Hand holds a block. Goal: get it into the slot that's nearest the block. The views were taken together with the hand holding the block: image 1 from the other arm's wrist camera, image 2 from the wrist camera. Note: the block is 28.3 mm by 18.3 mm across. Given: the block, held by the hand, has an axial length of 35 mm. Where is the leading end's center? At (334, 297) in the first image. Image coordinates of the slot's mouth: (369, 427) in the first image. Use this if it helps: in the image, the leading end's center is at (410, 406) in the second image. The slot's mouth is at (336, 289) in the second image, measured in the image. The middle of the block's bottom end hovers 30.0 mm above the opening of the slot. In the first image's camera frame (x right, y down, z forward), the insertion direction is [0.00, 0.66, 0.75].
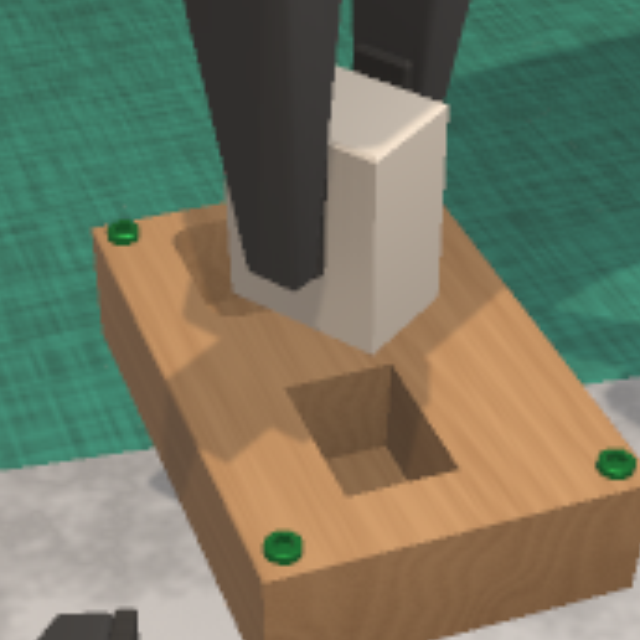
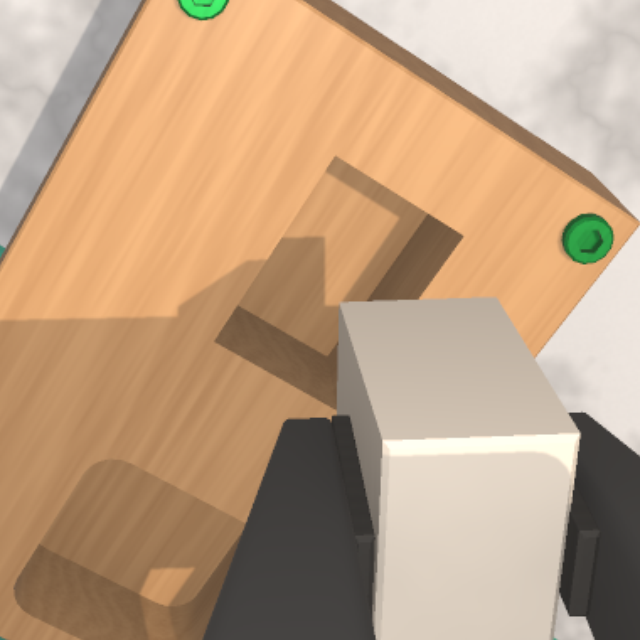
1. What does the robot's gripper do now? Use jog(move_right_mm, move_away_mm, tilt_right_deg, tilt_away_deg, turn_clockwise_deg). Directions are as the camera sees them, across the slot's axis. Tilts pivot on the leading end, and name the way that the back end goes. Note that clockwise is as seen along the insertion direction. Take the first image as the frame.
jog(7.0, 3.2, 2, 1, 33)
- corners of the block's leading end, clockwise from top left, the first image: (237, 294), (300, 244), (432, 300), (371, 354)
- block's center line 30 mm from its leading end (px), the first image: (333, 131)
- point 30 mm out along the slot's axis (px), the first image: (377, 287)
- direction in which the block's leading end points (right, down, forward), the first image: [0.04, 0.65, 0.76]
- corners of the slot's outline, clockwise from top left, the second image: (335, 155), (464, 236), (337, 411), (213, 341)
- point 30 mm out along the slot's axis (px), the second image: (357, 377)
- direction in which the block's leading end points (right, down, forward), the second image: [-0.05, -0.48, 0.88]
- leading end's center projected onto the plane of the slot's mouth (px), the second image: (382, 315)
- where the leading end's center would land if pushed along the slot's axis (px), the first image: (329, 437)
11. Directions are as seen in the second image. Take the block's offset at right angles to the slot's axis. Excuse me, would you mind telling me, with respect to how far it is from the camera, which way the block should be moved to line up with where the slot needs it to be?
Nearer the camera
